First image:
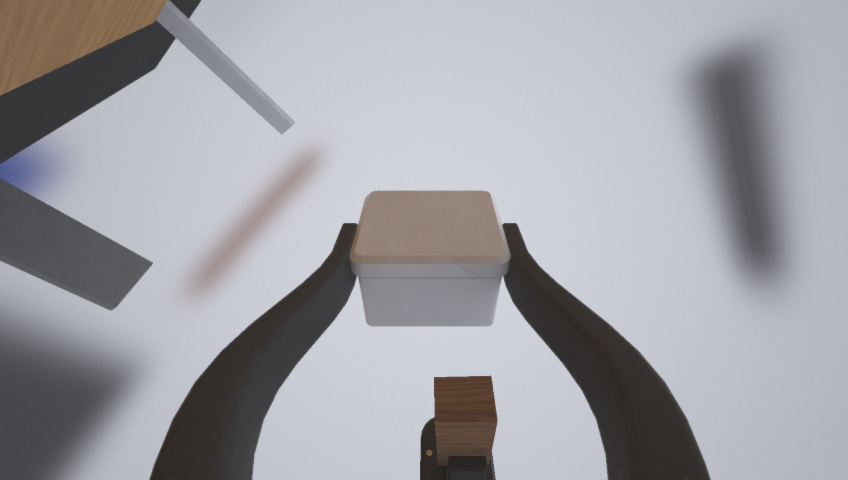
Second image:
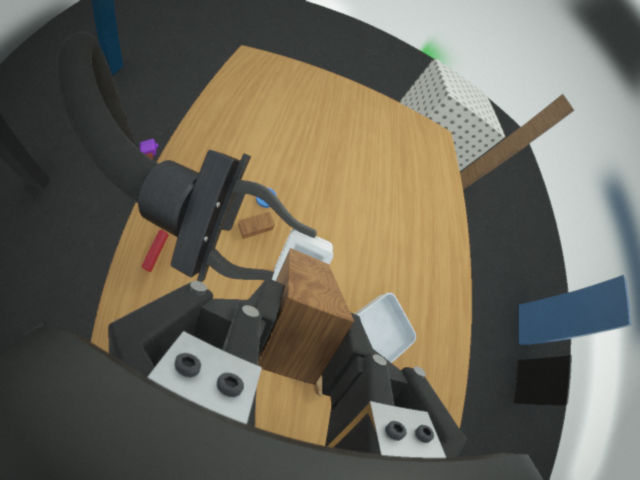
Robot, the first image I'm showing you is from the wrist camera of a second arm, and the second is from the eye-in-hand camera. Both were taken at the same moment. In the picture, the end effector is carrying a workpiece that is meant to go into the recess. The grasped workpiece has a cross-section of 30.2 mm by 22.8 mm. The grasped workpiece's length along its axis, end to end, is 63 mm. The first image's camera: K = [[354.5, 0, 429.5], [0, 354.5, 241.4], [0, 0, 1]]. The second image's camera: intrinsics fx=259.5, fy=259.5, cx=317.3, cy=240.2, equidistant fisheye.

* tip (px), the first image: (464, 397)
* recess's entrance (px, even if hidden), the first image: (430, 287)
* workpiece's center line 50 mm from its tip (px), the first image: (462, 436)
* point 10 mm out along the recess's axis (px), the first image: (430, 304)
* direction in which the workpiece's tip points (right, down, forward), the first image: [-0.04, -0.75, -0.66]
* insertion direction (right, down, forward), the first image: [0.00, -0.79, -0.62]
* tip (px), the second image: (298, 279)
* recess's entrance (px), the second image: (301, 268)
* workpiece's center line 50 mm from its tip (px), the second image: (301, 327)
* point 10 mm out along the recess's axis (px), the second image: (301, 272)
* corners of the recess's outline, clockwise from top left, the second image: (295, 244), (324, 257), (307, 291), (279, 279)
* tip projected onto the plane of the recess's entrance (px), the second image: (302, 247)
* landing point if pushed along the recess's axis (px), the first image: (475, 300)
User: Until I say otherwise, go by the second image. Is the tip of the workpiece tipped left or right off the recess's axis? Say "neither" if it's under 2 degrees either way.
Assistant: left
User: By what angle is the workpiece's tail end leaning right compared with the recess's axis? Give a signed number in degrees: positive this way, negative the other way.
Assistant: 3.7
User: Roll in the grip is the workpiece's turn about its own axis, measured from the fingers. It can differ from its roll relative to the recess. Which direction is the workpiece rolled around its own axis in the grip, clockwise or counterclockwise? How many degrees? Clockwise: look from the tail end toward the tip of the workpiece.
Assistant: counterclockwise, 0.1 degrees
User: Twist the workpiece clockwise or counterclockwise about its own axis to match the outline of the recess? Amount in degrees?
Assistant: 0.0 degrees
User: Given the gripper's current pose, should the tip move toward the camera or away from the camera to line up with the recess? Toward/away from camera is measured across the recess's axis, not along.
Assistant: away
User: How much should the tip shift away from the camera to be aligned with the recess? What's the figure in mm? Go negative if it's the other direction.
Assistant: 18.5
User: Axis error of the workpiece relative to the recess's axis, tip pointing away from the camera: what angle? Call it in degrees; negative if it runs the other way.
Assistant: 1.4
